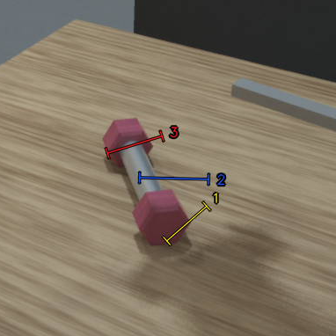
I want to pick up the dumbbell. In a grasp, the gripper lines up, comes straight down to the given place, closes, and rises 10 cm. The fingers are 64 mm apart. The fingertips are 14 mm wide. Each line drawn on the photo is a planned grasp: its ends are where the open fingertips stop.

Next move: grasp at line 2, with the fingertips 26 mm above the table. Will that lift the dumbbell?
No.
